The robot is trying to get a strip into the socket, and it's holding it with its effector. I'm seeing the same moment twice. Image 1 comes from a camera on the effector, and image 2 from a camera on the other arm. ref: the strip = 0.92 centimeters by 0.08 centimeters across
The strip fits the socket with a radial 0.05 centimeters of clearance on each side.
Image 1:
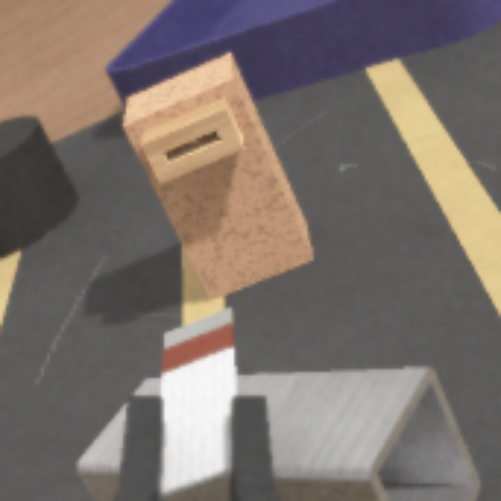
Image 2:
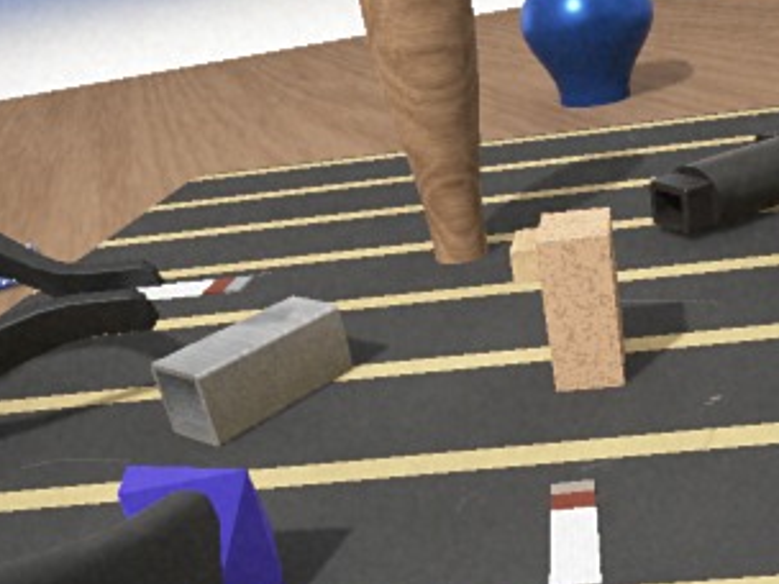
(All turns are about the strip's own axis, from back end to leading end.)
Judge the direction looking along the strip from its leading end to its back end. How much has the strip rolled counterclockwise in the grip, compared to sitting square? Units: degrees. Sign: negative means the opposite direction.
-24
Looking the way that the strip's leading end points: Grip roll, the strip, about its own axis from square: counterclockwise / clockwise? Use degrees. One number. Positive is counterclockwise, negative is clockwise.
24
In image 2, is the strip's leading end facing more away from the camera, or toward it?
toward
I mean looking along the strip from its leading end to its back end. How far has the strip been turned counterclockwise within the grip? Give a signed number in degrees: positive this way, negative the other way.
-24
